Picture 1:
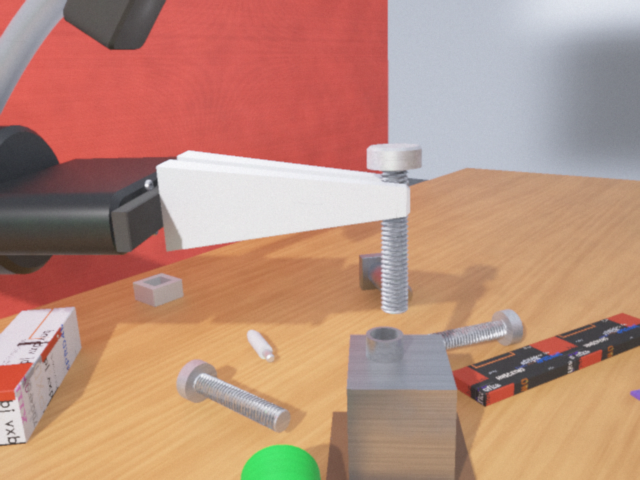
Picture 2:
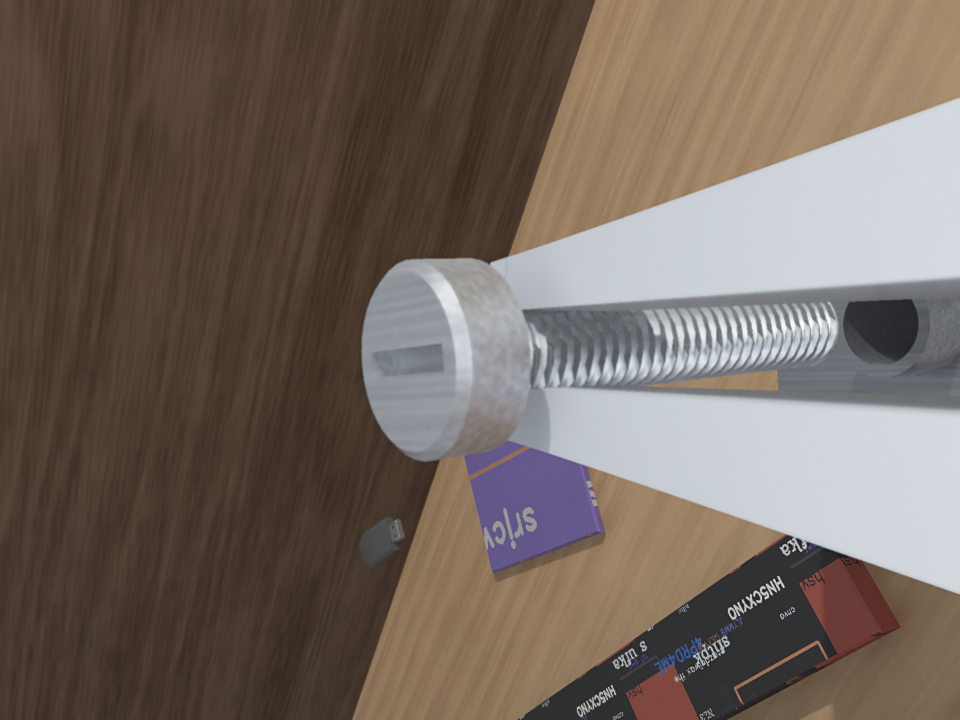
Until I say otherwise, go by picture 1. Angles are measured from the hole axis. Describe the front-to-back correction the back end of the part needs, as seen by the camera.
Leaning toward the camera
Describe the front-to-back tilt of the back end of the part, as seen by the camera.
Leaning away from the camera
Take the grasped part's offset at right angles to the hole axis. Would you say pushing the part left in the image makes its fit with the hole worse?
No
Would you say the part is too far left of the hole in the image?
No
